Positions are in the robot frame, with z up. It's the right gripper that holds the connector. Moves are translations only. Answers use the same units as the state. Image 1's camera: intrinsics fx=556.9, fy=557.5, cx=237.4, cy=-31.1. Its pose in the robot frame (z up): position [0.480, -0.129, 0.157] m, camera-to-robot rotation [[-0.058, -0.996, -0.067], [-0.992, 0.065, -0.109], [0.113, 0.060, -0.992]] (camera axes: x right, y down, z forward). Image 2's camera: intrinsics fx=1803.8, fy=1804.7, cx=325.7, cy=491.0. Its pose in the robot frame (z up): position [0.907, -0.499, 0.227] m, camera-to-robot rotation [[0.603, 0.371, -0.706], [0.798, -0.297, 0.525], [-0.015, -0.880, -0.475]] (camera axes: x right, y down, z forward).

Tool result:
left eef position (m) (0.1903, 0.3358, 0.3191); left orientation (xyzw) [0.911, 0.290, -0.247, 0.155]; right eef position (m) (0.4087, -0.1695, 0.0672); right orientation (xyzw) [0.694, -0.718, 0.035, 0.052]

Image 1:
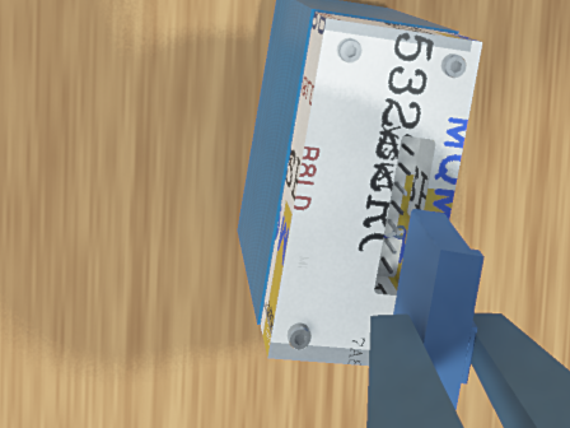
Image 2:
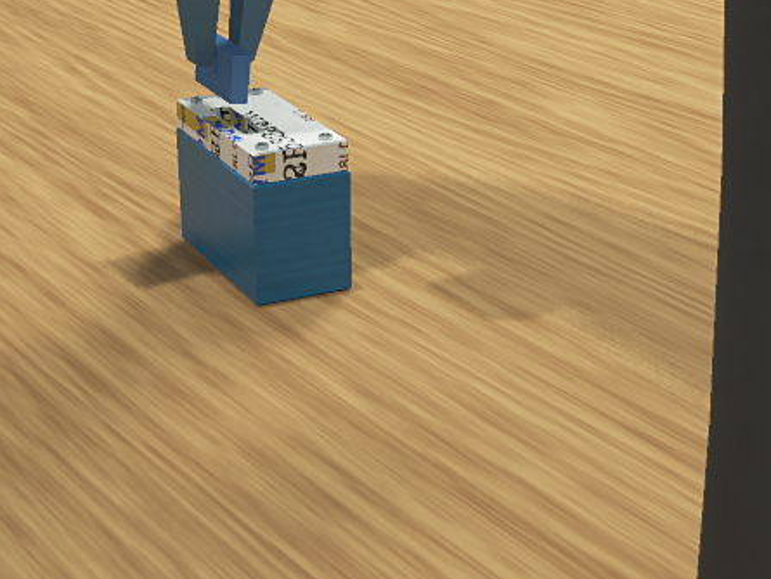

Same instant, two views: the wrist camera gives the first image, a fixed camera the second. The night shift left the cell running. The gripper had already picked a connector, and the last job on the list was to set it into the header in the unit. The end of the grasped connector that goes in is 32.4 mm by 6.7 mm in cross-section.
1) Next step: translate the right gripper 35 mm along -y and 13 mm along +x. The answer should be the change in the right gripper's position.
(0.0130, -0.0350, 0.0000)

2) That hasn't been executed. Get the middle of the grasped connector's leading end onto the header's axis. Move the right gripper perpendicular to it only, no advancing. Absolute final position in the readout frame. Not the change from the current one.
(0.4199, -0.1710, 0.0672)
